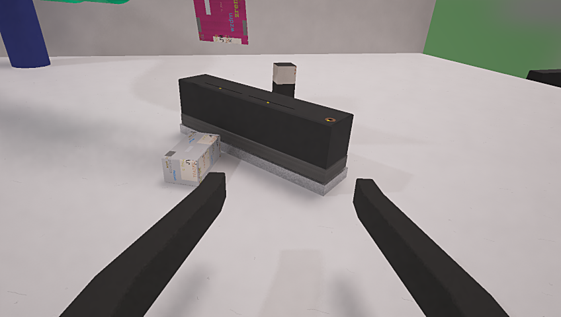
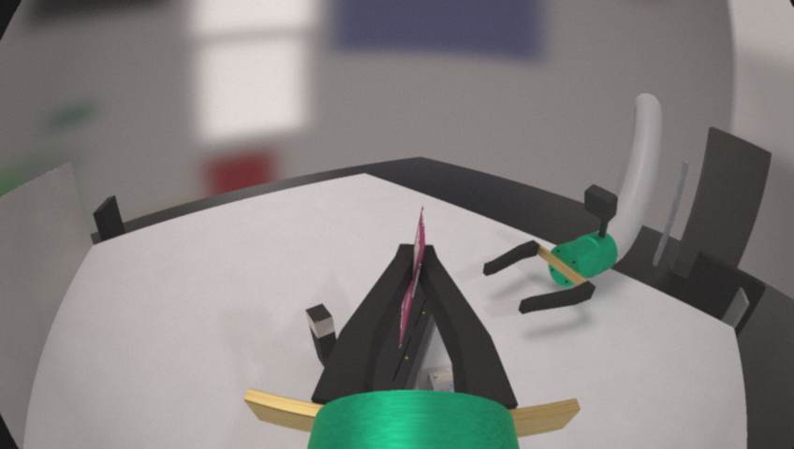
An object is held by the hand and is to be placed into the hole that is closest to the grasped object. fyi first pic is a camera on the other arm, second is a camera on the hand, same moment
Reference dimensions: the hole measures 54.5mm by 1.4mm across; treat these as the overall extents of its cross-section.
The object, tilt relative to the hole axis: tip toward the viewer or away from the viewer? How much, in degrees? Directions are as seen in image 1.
Away, 6 degrees
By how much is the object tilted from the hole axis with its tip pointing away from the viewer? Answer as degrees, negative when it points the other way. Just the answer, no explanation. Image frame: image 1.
6
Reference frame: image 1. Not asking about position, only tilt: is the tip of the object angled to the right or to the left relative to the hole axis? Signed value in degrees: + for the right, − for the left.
5
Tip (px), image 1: [223, 42]
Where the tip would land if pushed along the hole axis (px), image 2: [400, 356]
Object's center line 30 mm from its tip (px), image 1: [219, 8]
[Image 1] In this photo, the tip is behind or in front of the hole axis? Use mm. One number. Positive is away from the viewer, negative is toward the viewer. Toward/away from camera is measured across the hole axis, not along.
1.0
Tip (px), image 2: [401, 321]
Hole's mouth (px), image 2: [402, 357]
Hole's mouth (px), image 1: [222, 88]
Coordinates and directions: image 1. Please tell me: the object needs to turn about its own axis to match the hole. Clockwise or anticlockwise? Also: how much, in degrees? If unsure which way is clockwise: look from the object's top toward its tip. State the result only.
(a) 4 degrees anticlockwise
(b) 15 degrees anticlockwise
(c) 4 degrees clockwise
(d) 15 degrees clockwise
d
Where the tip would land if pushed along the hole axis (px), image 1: [224, 87]
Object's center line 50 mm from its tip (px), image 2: [413, 270]
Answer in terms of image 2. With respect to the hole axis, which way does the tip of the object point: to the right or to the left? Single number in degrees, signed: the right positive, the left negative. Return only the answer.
-8
